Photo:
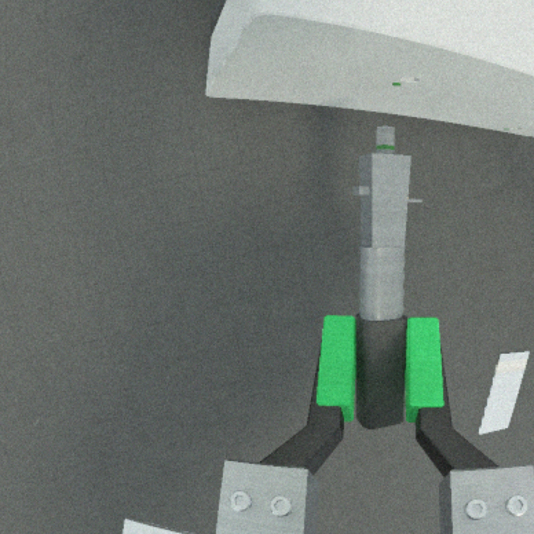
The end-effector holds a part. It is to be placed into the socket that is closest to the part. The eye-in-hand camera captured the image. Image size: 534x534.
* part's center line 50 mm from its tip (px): (381, 338)
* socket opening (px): (409, 79)
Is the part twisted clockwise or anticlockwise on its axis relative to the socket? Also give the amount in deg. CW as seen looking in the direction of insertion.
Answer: Hard to tell from this view: probably between 2.0° clockwise and 35.0° anticlockwise. A closer look or another angle would help.
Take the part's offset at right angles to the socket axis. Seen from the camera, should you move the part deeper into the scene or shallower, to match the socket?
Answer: Shallower
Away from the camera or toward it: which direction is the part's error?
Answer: Away from the camera.
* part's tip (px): (385, 127)
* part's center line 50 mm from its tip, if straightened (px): (375, 335)
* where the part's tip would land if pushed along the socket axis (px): (387, 85)
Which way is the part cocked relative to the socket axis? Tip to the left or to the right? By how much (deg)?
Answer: left, 1.6°
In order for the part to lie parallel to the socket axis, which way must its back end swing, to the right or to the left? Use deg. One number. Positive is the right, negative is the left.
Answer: -1.6
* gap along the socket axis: 10 mm
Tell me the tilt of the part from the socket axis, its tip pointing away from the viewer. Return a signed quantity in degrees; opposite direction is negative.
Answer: 2.6
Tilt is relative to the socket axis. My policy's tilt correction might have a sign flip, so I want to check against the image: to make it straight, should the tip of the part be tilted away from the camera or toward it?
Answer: The tip should be tilted toward the camera.
